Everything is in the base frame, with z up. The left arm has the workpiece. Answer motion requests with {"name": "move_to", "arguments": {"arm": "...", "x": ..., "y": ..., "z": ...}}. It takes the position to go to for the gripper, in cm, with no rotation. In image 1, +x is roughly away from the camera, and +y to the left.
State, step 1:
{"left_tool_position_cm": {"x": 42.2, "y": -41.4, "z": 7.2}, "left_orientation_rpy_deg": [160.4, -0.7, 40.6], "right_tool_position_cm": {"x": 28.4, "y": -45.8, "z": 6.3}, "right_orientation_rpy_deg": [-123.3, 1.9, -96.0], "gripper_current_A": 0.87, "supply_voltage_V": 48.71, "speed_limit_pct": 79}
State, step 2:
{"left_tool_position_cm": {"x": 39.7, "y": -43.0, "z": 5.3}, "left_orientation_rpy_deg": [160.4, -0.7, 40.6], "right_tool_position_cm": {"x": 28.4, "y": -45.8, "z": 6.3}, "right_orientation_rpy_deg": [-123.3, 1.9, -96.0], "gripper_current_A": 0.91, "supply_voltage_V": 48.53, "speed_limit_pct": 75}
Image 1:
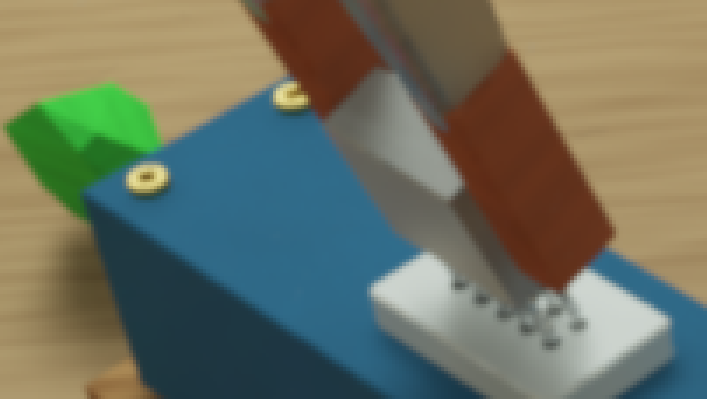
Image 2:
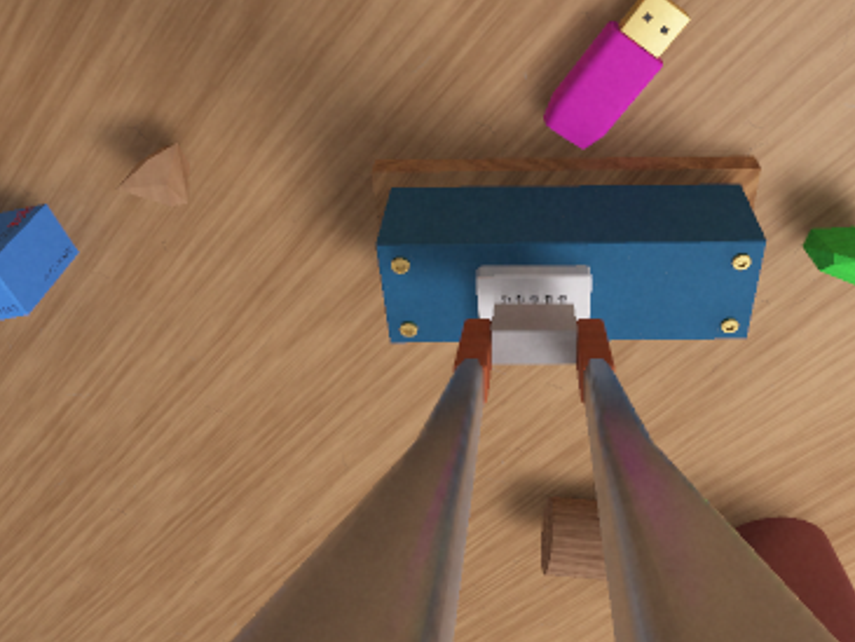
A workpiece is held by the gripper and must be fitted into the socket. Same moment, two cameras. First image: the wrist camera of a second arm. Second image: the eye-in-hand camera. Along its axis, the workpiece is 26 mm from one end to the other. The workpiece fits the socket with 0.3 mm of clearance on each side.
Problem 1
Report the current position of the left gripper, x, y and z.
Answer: {"x": 39.7, "y": -43.0, "z": 5.3}
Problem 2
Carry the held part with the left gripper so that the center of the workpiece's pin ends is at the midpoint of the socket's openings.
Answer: {"name": "move_to", "arguments": {"arm": "left", "x": 39.7, "y": -43.0, "z": 5.2}}
